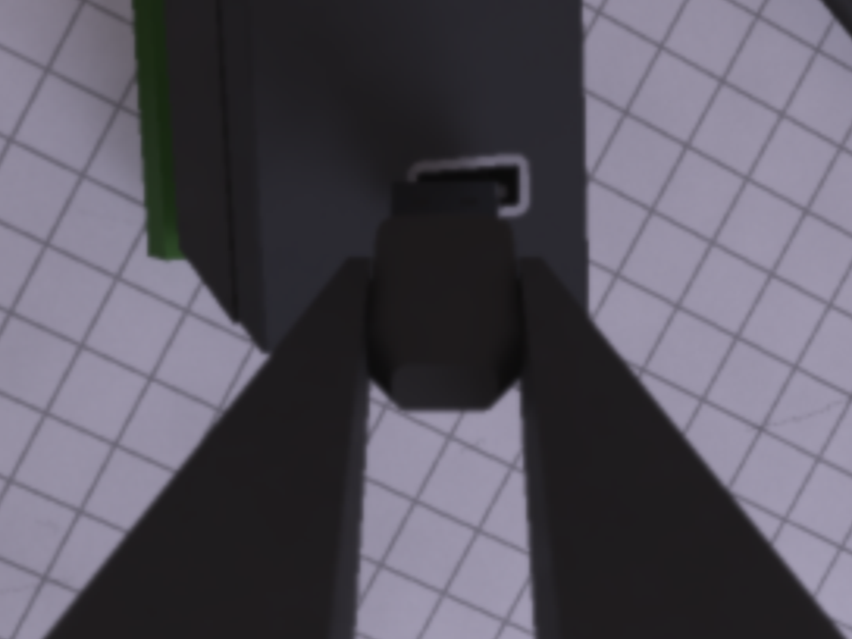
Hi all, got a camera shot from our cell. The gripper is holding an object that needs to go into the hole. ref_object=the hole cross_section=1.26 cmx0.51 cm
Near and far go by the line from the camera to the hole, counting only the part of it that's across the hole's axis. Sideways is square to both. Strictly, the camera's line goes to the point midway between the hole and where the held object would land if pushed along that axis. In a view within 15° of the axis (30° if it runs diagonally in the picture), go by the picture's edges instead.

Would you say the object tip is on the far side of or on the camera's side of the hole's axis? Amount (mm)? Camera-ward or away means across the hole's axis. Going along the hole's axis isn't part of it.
3.1 mm to the camera's side
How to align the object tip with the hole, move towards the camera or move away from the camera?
Away
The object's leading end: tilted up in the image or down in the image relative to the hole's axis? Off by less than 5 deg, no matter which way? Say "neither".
Up
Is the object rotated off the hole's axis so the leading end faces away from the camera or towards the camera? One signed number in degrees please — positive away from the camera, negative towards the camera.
6
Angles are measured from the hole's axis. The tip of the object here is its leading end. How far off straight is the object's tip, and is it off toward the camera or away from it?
6°, away from the camera
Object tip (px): [444, 199]
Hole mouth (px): [468, 189]
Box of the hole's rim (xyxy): [415, 163, 520, 215]
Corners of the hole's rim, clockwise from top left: [415, 171], [519, 163], [520, 205], [417, 215]
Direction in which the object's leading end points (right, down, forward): [0.00, -0.40, 0.92]
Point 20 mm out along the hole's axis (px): [524, 220]
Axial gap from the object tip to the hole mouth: 3.4 mm
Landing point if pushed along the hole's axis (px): [436, 194]
